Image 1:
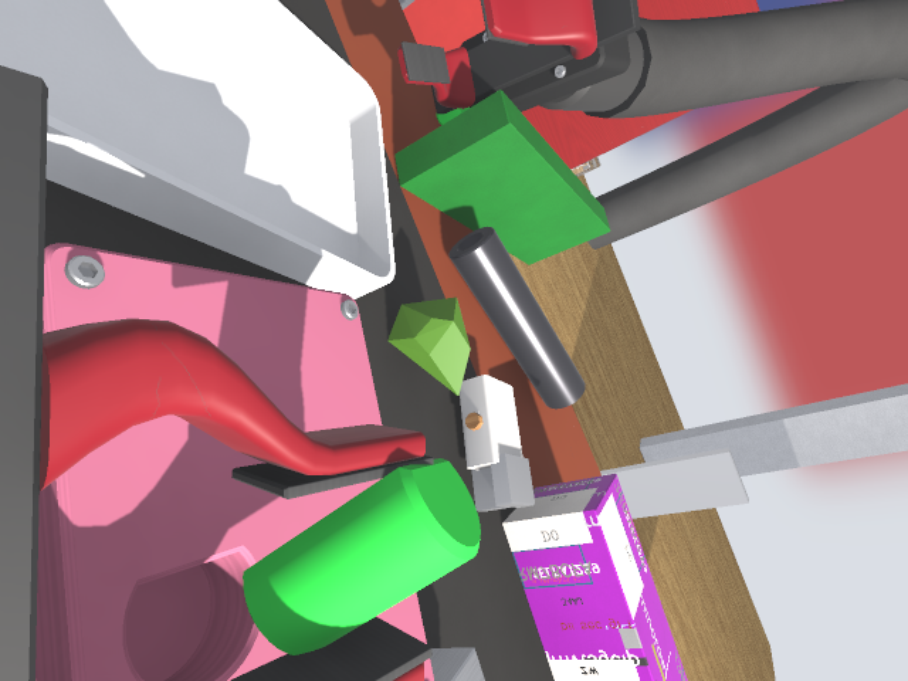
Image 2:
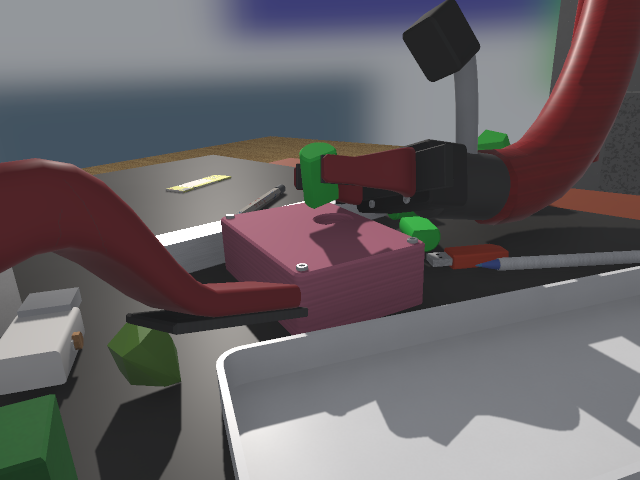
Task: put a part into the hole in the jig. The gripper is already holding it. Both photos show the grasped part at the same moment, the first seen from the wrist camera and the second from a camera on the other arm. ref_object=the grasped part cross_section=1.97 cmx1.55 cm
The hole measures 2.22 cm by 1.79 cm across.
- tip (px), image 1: [286, 593]
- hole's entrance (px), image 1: [201, 610]
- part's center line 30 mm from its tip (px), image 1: [433, 499]
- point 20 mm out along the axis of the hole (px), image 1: [283, 604]
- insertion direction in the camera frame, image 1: [-0.82, 0.30, 0.49]
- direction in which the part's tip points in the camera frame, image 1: [-0.80, 0.57, 0.21]
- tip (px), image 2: [321, 200]
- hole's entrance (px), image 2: [333, 218]
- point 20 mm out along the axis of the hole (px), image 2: [332, 185]
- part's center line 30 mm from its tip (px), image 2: [318, 154]
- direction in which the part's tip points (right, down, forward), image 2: [0.05, 0.74, 0.67]
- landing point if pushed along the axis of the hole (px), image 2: [322, 220]
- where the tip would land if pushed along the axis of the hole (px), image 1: [240, 598]

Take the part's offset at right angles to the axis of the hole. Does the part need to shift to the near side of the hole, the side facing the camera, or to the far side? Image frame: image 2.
far

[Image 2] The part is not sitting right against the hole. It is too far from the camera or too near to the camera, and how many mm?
Too near to the camera, by 3.0 mm.

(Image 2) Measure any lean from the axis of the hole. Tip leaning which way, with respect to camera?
Away from the camera.

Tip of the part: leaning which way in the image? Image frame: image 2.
Right

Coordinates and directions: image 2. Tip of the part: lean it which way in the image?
Left
